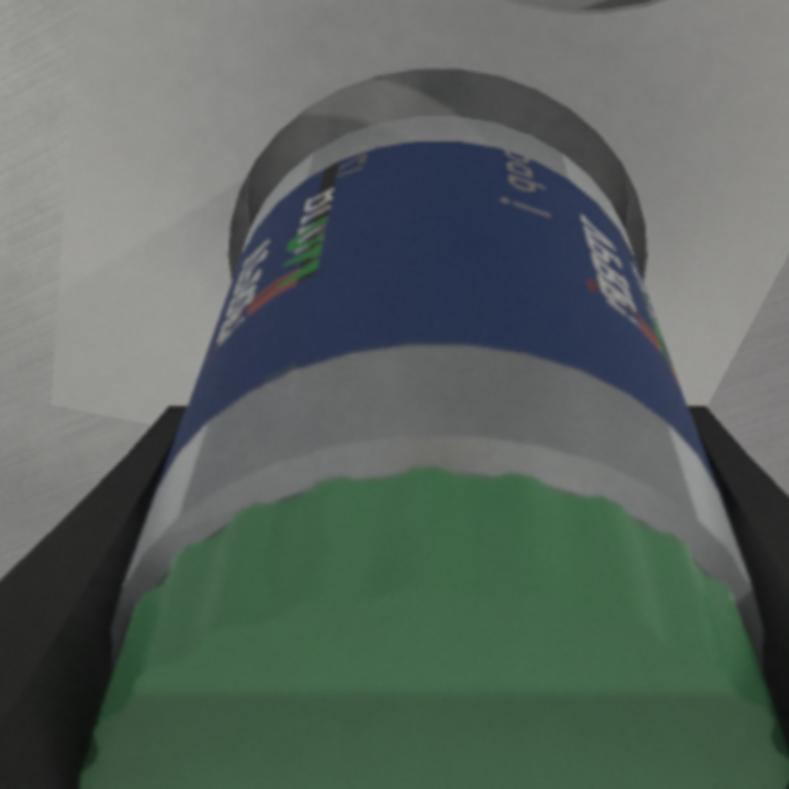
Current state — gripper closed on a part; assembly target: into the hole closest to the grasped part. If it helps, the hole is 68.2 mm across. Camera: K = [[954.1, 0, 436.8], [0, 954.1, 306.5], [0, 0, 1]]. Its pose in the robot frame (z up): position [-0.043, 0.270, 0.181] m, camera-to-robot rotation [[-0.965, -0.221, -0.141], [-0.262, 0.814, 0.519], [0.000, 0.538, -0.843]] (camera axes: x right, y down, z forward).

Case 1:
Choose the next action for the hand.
It's lined up and straight, so guide it straight in.
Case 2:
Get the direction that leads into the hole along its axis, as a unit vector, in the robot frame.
[0.00, 0.00, -1.00]
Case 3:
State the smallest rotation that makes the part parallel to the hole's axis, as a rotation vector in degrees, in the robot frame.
[0, 0, 0]
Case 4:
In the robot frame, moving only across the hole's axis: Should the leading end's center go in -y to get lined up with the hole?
Yes
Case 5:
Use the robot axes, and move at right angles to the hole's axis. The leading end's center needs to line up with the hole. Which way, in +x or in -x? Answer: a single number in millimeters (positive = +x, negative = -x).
0.3
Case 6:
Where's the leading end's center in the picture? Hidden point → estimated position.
[437, 296]
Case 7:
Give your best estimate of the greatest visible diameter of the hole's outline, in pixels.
419 px
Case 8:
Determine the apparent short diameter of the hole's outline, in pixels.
362 px
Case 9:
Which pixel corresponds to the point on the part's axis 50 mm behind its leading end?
[437, 523]
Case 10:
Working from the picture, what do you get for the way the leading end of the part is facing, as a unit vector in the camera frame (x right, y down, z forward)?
[0.00, -0.54, 0.84]
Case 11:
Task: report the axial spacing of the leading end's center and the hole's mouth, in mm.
5.1 mm
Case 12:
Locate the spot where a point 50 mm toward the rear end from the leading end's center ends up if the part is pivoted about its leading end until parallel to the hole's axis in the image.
[437, 524]
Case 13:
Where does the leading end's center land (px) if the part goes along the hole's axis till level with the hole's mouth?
[437, 279]
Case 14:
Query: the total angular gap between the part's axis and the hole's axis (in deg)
0°
